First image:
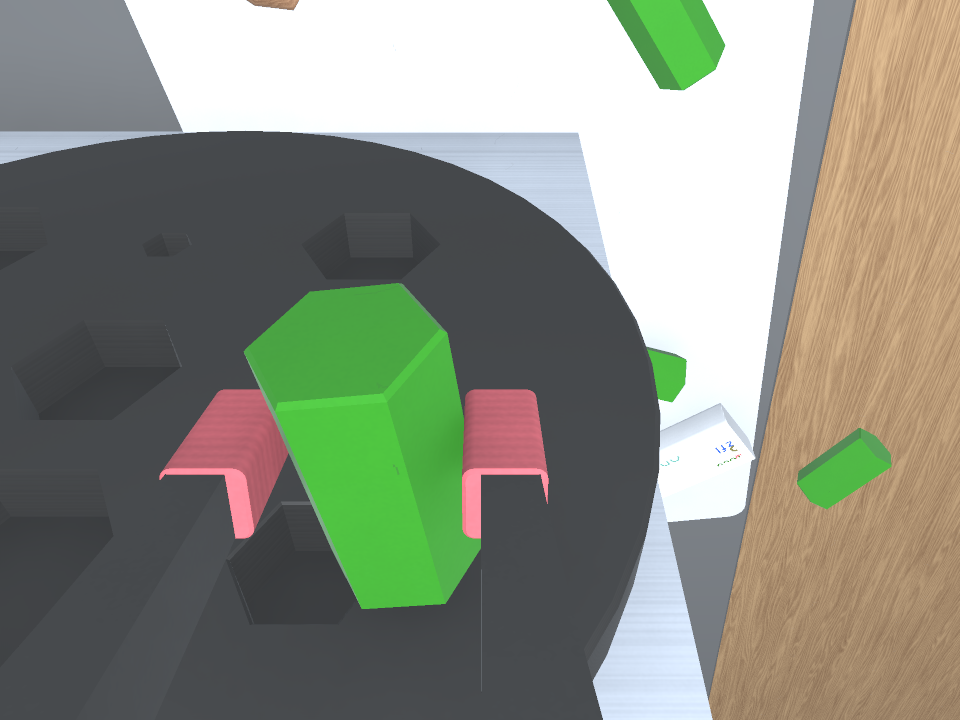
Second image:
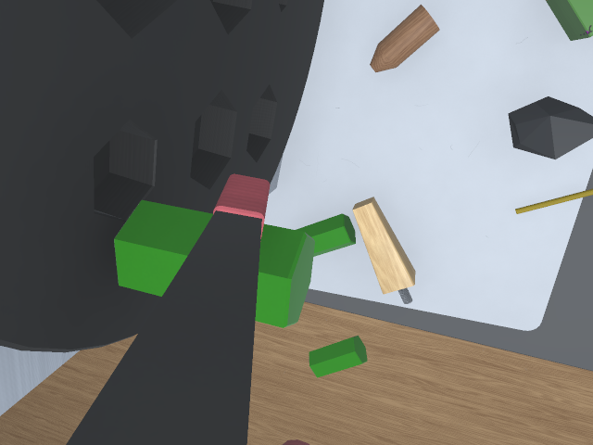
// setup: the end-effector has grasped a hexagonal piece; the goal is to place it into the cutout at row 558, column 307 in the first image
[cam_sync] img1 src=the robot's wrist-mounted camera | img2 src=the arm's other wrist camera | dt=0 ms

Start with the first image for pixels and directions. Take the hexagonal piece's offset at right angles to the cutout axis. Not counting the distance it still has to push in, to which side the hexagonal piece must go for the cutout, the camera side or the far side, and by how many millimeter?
To the far side, 7.3 mm.
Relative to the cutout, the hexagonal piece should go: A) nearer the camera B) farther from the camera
B
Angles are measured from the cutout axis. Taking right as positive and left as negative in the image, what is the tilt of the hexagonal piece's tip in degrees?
7°
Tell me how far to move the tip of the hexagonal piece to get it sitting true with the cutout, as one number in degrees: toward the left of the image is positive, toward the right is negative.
7°
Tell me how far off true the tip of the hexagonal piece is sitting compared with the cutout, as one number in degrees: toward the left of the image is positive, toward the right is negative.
-7°
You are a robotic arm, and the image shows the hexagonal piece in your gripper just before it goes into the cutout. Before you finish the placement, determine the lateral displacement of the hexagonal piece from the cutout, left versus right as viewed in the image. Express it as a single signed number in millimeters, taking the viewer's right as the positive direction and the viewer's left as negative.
+18.2 mm
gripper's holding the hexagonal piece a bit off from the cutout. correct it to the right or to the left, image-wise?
to the left
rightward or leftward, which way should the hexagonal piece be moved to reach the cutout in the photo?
leftward
